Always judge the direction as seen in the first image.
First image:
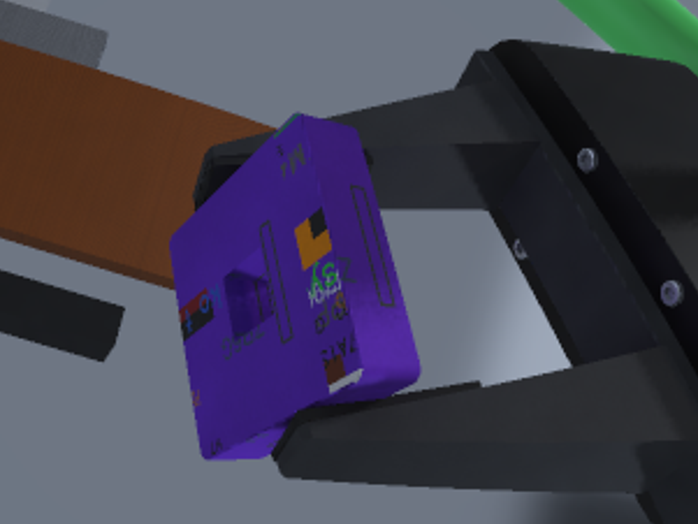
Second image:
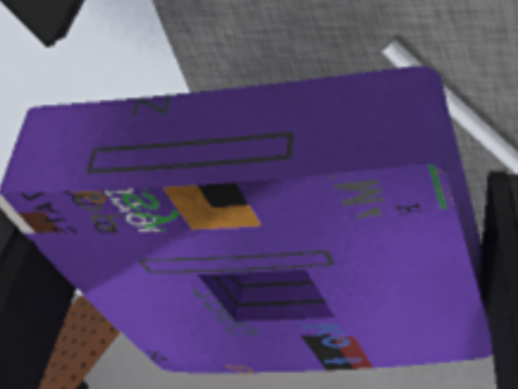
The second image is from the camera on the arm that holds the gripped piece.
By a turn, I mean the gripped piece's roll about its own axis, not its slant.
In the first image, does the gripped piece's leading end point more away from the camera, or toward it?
toward
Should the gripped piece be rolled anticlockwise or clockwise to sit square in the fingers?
anticlockwise
